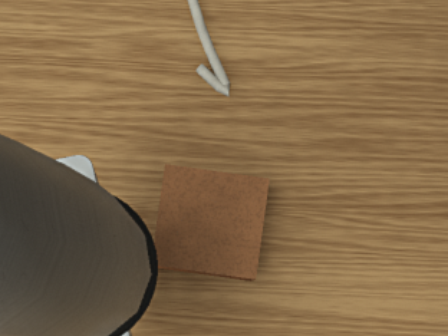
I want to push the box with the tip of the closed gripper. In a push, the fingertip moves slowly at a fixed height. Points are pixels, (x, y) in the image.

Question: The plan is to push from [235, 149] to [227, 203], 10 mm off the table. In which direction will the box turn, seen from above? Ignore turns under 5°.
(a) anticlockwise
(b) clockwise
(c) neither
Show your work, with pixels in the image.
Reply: In the image, it goes mostly down.
The center of mass is at [208, 223].
The push's line passes right of the center of mass.
Pushing down, right of the center of mass, turns it clockwise.
Answer: b
